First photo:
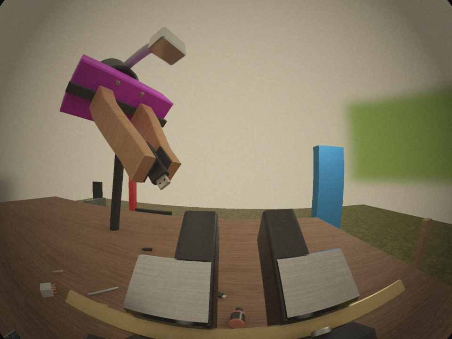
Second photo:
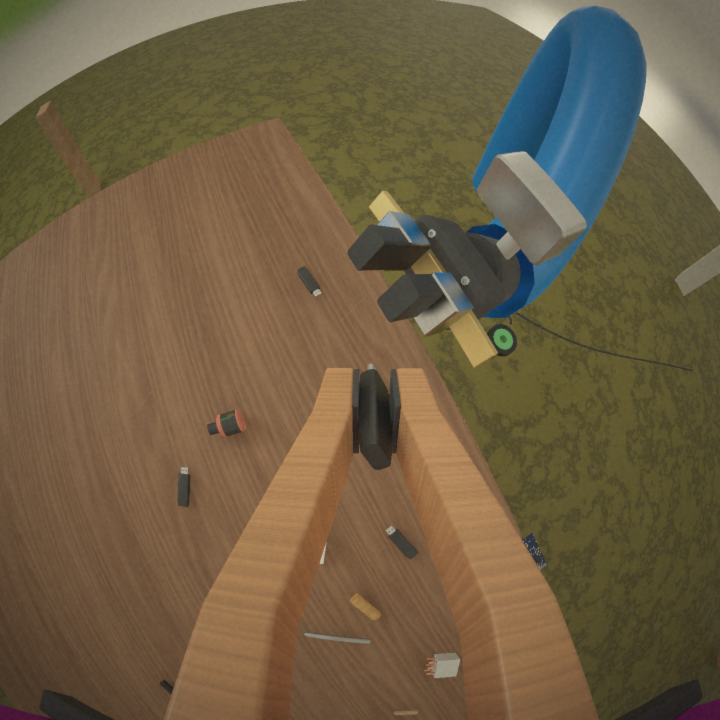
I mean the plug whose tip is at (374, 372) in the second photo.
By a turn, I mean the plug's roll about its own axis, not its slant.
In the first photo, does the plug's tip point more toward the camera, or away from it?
toward

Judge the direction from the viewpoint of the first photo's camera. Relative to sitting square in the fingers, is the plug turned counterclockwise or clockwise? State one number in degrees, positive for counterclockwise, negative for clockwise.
-27

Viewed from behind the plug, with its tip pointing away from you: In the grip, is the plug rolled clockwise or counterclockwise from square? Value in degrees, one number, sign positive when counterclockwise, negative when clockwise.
27

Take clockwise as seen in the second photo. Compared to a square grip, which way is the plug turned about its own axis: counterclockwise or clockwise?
counterclockwise
